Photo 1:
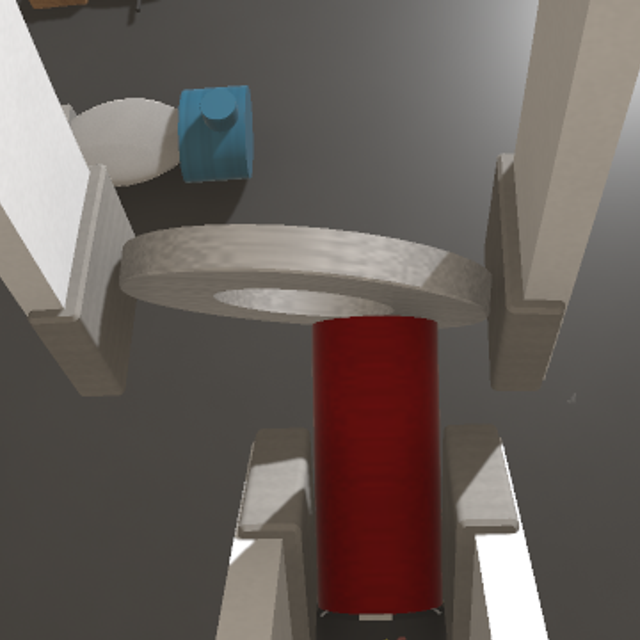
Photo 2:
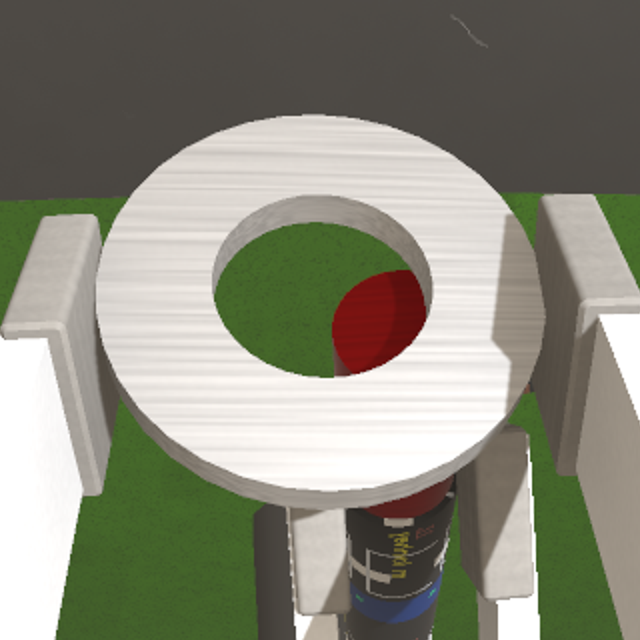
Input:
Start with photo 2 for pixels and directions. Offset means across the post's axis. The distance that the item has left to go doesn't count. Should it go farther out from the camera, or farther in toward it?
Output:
Farther in toward the camera, 0.9 mm.
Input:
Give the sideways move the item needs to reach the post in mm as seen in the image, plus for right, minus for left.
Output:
+9.0 mm
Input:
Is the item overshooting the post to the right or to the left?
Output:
left
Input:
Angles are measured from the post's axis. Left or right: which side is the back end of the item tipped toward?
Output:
Right
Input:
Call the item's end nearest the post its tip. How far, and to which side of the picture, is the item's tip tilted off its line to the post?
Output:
6° to the left
